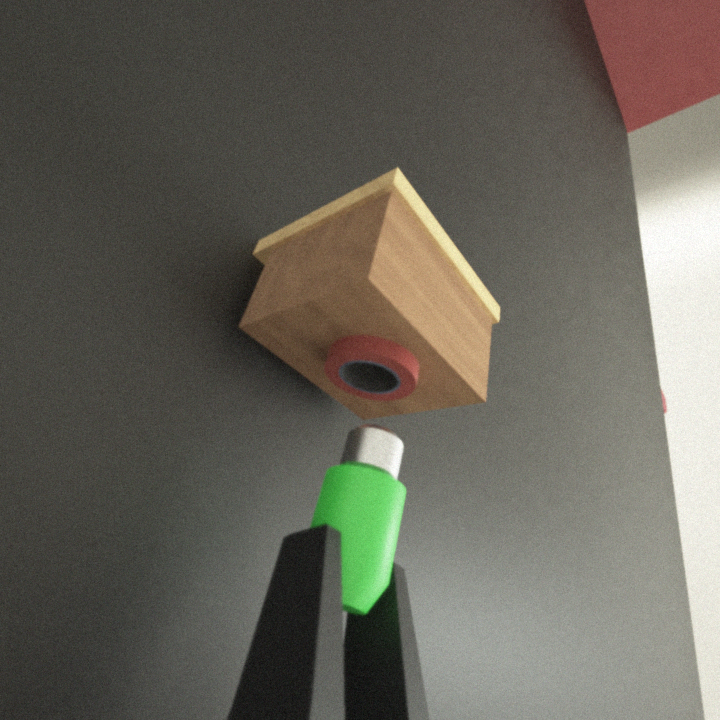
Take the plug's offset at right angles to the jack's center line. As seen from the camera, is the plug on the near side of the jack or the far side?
far
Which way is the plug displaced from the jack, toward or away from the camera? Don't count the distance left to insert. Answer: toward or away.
away
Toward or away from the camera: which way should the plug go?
Toward the camera
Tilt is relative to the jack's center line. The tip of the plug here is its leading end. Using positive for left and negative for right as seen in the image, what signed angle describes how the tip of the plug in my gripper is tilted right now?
-1.8°
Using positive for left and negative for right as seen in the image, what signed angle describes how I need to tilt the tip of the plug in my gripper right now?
1.8°
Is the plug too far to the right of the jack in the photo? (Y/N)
Y
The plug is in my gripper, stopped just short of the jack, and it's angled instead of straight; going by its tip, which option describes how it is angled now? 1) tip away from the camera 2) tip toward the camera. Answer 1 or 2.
1
